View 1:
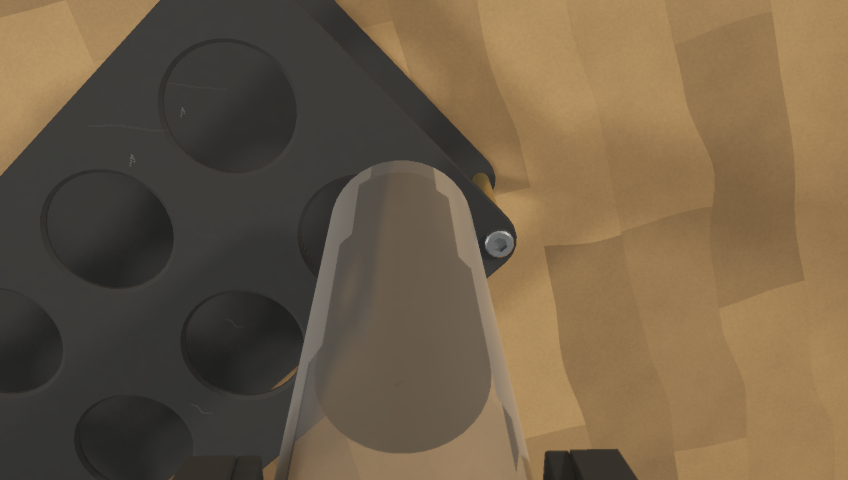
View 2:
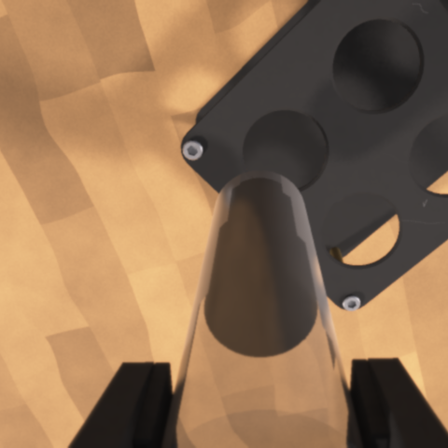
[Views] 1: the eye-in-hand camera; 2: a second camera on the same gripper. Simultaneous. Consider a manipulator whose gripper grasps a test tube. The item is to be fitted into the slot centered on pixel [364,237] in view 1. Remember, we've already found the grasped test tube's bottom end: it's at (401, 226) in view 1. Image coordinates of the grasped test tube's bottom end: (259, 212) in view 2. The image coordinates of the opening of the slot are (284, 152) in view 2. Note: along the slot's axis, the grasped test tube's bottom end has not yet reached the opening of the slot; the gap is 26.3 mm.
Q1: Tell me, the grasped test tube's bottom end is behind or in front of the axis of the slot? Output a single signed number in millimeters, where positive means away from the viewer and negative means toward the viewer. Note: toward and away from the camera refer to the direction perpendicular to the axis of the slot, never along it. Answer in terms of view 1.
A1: -13.4
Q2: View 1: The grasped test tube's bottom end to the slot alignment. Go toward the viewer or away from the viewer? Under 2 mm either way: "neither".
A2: away
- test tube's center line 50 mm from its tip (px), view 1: (402, 349)
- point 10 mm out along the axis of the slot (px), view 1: (362, 253)
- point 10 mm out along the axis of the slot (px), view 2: (285, 160)
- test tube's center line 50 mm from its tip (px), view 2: (260, 290)
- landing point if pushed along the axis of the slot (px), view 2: (259, 187)
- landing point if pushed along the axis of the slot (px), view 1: (401, 186)
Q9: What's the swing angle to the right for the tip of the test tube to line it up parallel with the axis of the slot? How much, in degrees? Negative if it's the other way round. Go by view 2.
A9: 0
